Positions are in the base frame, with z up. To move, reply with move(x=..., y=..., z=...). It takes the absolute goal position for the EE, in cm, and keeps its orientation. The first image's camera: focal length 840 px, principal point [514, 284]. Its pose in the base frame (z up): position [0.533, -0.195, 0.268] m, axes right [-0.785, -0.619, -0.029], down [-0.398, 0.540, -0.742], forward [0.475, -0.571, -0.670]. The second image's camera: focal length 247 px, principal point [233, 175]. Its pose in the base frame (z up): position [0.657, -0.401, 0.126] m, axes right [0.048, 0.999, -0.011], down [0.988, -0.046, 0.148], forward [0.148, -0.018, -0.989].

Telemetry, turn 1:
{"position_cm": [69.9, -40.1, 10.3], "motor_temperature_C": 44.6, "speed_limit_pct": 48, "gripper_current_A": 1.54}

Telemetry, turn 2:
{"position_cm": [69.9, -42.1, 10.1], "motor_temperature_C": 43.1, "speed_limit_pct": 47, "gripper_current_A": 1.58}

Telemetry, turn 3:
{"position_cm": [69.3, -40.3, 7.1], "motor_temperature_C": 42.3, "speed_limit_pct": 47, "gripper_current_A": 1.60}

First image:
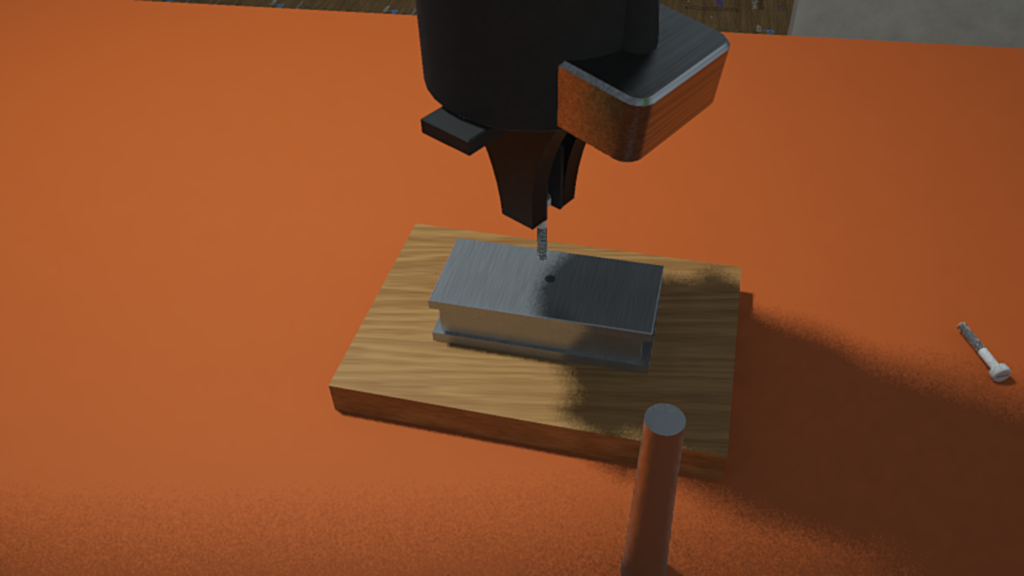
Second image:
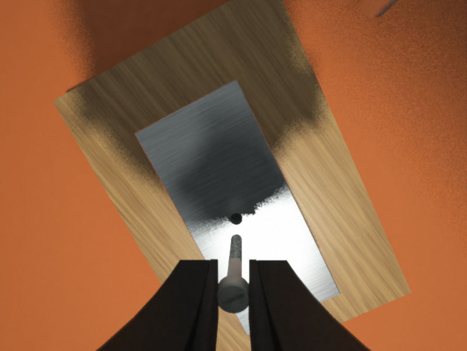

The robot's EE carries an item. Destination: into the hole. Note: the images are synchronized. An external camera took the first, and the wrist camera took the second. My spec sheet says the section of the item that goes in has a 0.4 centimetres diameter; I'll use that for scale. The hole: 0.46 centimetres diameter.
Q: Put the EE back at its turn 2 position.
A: move(x=69.9, y=-42.1, z=10.1)
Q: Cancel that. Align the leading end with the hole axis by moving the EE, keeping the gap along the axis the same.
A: move(x=68.9, y=-40.3, z=7.1)
